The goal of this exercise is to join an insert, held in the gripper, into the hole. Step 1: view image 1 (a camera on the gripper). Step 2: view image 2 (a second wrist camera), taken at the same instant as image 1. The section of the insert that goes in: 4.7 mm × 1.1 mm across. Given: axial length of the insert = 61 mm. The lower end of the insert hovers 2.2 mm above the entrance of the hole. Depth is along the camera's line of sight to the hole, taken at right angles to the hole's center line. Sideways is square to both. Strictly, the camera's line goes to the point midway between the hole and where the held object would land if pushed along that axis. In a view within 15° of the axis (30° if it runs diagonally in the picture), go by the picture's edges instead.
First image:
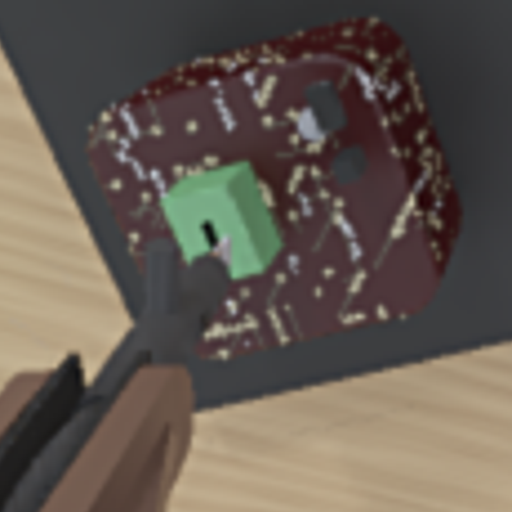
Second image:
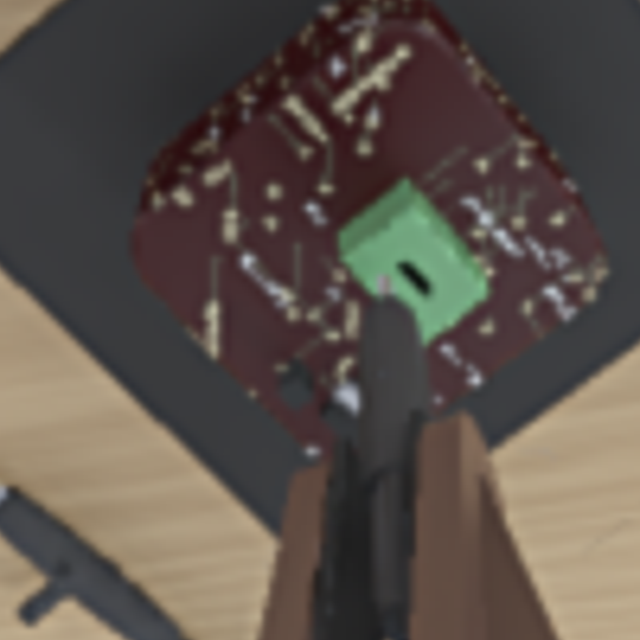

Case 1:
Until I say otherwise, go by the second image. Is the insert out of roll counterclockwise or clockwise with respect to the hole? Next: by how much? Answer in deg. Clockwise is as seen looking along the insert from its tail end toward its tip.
Unclear from this view: probably between 27.0° clockwise and 8.0° counterclockwise. I'd look again from closer, or from another side.
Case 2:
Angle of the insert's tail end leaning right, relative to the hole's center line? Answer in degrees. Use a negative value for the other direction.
-2.6
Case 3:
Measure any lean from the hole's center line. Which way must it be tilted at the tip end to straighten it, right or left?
left
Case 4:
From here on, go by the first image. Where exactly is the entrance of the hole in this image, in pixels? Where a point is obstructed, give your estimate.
[211, 237]
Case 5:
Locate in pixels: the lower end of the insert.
[228, 249]
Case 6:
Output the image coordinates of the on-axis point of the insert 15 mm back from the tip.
[191, 299]
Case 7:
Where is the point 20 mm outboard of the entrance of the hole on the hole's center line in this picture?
[151, 306]
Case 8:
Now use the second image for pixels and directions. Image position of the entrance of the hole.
[416, 278]
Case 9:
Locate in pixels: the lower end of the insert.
[389, 291]
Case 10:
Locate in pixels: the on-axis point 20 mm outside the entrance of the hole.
[431, 354]
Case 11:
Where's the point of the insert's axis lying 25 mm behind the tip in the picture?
[394, 400]
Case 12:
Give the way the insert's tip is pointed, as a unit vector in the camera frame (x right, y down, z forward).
[-0.05, -0.48, 0.88]
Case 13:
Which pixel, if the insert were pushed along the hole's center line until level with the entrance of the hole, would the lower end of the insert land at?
[388, 283]
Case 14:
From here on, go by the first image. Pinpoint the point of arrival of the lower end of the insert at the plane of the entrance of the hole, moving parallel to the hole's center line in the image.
[233, 242]
